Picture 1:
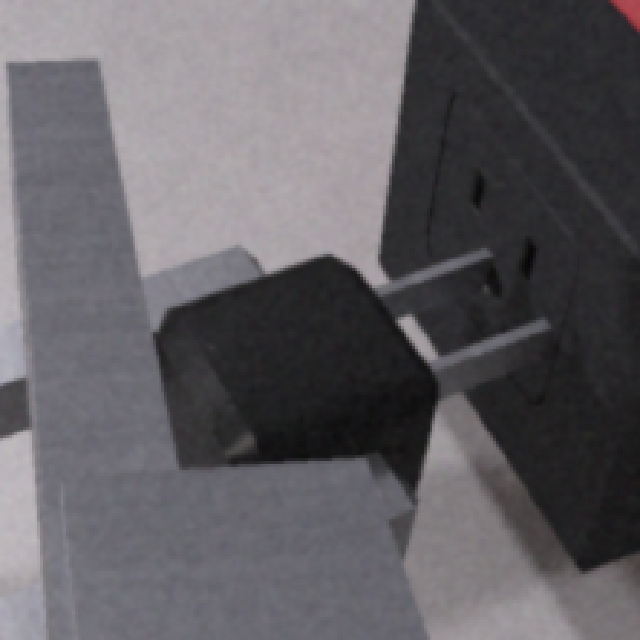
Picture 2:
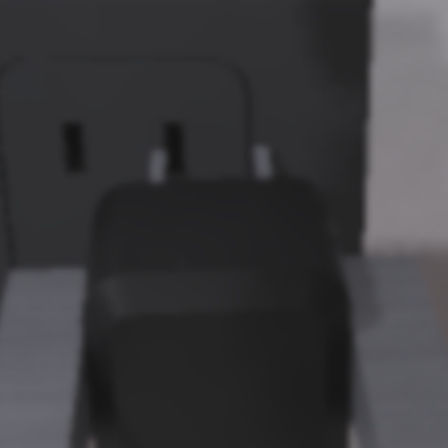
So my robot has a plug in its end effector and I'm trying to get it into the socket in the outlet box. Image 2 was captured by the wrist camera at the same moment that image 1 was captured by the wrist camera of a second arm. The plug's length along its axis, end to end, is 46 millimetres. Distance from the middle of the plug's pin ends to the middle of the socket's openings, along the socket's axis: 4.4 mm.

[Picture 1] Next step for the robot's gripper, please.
Tilt the plug's back end 3° away from the camera, pivoting on its tip. Shift the plug 9.9 mm up in the image and 5.2 mm away from the camera. Then guide it straight in.
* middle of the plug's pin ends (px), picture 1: x=509, y=328
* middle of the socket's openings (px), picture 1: x=495, y=251
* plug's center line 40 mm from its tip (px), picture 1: x=229, y=432
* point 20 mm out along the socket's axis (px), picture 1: x=360, y=295
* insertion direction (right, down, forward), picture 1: [0.94, -0.27, 0.23]
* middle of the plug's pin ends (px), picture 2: x=212, y=208
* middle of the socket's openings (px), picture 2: x=126, y=186
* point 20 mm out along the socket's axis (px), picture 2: x=112, y=260
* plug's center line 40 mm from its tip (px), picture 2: x=220, y=374
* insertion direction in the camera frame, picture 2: [-0.04, -0.52, 0.85]
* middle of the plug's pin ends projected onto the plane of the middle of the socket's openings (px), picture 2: x=213, y=193
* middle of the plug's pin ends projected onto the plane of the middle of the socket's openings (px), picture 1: x=539, y=317

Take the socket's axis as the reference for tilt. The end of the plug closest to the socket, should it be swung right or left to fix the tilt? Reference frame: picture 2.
It should be swung right.

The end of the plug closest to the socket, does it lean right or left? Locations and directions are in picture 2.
It leans left.

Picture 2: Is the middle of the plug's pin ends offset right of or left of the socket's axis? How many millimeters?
right, 11.2 mm

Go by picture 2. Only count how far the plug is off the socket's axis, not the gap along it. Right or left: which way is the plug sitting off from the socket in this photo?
right

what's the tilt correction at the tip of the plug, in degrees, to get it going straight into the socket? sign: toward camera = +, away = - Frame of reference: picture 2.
+2°

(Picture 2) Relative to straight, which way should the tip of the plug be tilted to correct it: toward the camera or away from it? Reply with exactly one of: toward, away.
toward
